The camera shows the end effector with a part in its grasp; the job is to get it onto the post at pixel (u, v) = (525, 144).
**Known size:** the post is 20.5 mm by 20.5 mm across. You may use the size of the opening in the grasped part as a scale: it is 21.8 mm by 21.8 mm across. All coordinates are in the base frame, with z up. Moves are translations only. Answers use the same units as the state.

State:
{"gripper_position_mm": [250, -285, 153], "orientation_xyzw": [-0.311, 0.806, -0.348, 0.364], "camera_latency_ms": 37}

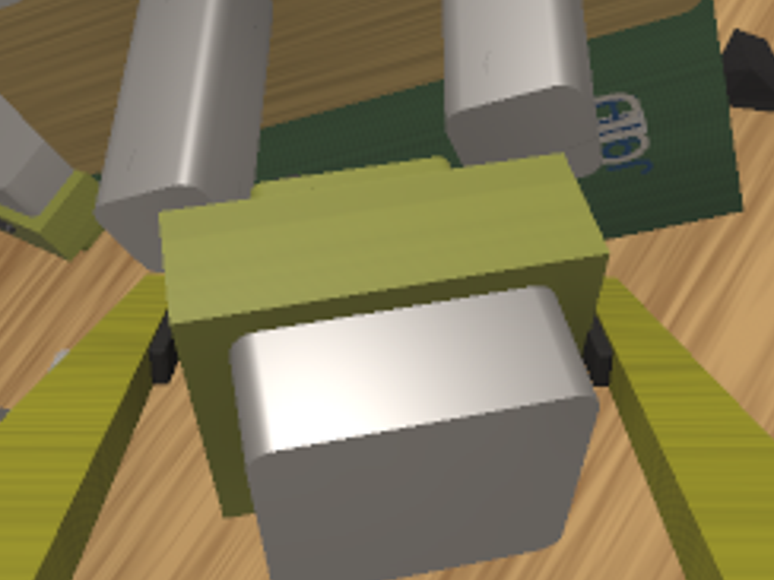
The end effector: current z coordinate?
153 mm
